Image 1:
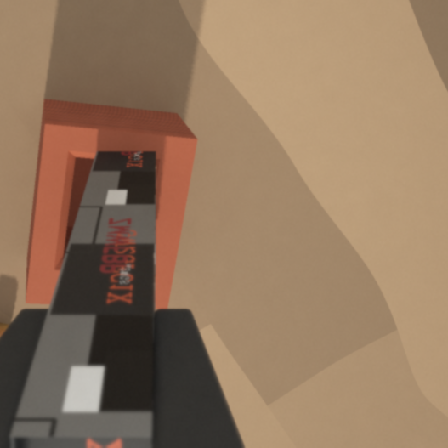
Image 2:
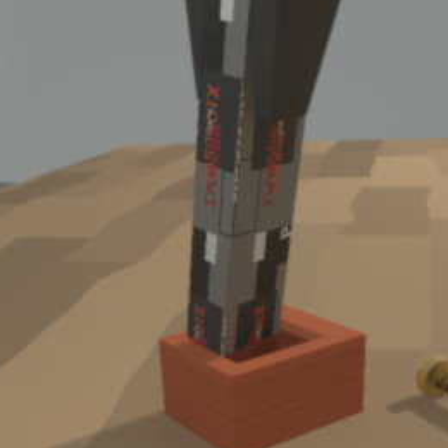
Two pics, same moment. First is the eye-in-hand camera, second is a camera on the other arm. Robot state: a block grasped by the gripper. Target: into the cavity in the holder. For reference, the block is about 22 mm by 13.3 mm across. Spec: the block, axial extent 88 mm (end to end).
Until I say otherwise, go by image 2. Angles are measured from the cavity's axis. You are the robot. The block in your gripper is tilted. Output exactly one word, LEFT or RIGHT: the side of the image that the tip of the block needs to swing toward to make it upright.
RIGHT

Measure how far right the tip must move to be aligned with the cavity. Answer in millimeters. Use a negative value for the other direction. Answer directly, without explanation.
6.7

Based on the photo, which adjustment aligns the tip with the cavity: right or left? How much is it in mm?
6.7 mm right

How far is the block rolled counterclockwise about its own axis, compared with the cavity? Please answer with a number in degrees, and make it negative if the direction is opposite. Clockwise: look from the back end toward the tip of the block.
9

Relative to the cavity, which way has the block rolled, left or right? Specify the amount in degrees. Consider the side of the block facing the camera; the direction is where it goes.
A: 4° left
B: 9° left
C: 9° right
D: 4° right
C

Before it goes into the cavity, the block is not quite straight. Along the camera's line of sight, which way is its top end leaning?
Toward the camera

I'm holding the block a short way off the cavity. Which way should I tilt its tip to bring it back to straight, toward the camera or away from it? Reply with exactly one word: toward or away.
toward

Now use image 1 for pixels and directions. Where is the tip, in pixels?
(126, 196)

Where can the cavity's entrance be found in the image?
(106, 215)

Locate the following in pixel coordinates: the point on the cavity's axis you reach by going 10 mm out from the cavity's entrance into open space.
(110, 233)

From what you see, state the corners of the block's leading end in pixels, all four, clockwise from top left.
(96, 151), (155, 151), (156, 240), (99, 240)

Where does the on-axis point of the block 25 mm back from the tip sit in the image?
(120, 245)

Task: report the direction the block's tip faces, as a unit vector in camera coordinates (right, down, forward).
[0.00, -0.29, 0.96]

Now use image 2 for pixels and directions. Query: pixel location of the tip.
(233, 334)

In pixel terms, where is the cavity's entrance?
(258, 338)

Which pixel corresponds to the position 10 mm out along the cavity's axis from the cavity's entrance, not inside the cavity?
(257, 303)

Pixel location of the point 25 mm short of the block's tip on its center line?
(241, 247)

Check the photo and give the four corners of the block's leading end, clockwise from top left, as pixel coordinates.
(186, 336), (244, 314), (279, 332), (221, 356)

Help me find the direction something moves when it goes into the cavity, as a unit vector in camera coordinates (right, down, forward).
[0.05, 0.92, 0.39]

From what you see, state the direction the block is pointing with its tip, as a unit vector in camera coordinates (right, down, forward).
[-0.06, 0.85, 0.52]

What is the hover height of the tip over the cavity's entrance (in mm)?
1.5

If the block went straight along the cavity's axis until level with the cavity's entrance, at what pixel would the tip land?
(233, 339)

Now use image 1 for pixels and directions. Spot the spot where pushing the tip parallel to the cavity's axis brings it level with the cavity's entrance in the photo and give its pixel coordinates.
(126, 194)

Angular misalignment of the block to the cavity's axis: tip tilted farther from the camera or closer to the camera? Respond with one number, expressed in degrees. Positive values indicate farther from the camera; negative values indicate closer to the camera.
3

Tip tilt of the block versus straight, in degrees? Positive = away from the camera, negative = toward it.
+3°
